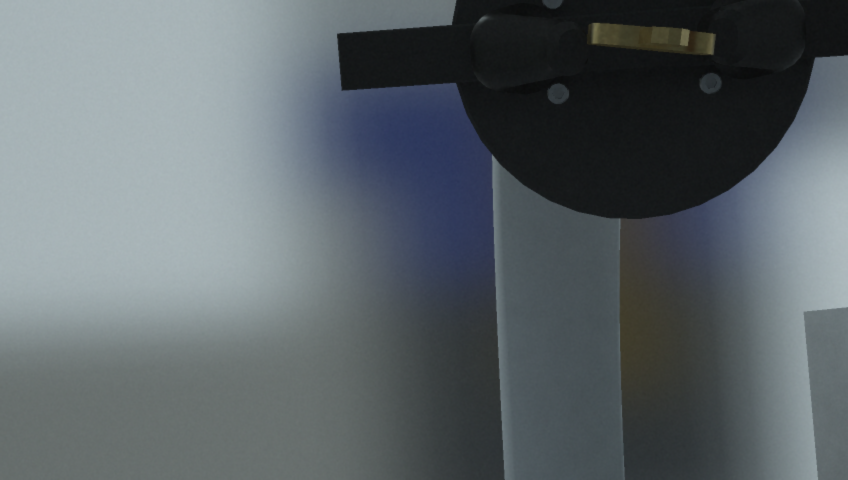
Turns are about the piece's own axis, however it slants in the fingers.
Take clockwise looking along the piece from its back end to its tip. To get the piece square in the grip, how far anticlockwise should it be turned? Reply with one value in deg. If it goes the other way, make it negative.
-9

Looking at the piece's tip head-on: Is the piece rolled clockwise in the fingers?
Yes

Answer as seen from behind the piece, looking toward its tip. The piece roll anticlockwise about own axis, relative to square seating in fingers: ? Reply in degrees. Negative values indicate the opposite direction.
9

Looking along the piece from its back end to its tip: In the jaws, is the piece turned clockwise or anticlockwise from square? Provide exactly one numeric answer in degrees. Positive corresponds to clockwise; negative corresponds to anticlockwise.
-9
